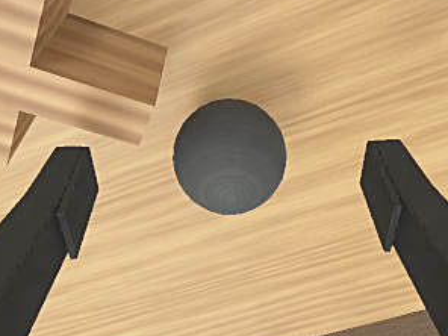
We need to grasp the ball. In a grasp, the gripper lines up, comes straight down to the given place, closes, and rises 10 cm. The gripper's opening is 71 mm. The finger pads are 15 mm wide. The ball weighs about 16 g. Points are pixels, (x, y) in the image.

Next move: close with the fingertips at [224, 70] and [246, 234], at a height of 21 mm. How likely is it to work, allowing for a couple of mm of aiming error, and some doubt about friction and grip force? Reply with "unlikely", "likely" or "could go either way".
likely
